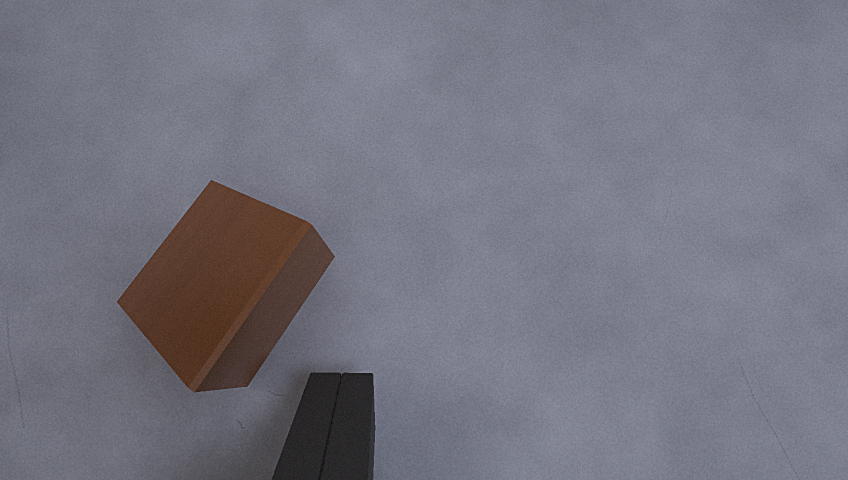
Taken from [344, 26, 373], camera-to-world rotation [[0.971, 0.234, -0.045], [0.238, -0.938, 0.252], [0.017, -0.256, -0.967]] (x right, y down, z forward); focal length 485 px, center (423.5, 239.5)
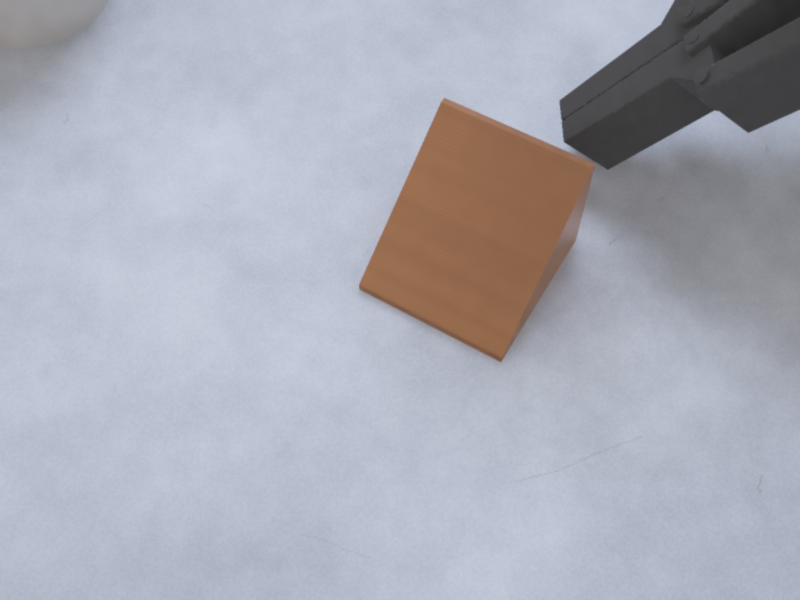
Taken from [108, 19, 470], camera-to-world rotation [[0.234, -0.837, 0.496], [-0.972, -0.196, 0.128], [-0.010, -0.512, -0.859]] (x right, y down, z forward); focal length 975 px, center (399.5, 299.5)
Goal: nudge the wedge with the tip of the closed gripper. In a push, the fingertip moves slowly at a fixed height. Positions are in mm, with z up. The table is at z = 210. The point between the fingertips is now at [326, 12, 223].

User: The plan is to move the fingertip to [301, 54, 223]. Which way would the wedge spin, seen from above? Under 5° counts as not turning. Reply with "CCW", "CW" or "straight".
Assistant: CCW

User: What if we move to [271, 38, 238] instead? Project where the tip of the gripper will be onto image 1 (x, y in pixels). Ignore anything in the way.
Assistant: [174, 262]

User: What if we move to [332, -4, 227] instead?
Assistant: [346, 467]

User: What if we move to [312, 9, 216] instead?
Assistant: [302, 397]
